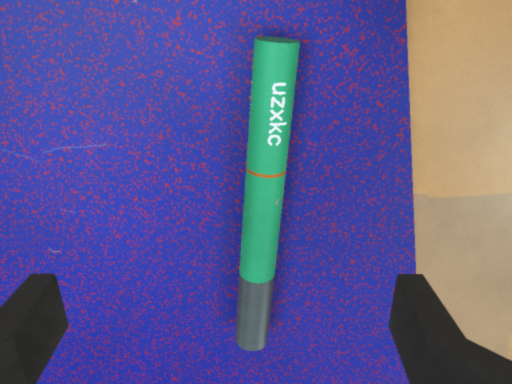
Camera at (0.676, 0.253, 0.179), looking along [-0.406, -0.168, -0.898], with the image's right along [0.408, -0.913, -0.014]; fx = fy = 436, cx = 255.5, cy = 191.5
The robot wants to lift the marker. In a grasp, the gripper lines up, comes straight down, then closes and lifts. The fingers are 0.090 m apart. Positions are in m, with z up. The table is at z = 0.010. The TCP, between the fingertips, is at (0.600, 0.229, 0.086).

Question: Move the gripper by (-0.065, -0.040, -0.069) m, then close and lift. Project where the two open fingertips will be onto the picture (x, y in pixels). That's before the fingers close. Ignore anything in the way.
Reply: (170, 329) and (353, 329)

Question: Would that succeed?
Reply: Yes

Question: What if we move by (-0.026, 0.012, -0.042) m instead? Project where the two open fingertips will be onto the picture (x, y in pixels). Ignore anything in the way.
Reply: (60, 265) and (297, 265)

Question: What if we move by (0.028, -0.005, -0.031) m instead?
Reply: (138, 176) and (428, 175)
